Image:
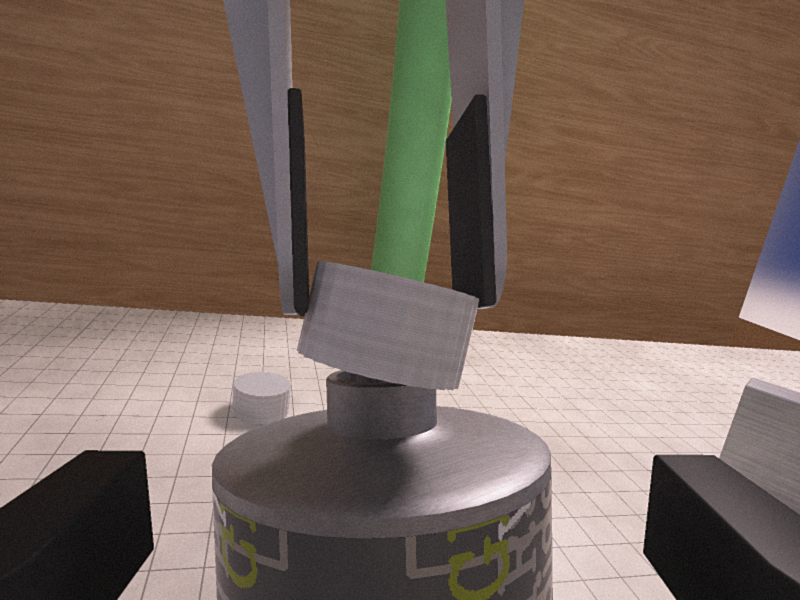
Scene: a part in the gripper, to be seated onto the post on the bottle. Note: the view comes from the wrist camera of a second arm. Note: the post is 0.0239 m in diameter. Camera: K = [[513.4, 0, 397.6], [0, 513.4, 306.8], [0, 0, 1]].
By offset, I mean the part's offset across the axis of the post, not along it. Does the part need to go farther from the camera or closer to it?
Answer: Farther from the camera, by 16 mm.

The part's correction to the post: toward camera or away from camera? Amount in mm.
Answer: Away from camera, 16 mm.

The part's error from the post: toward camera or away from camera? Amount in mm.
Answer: Toward camera, 16 mm.

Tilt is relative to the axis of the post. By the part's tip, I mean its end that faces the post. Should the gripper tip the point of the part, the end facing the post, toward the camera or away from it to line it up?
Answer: Away from it

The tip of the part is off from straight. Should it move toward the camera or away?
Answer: away

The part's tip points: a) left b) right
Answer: a
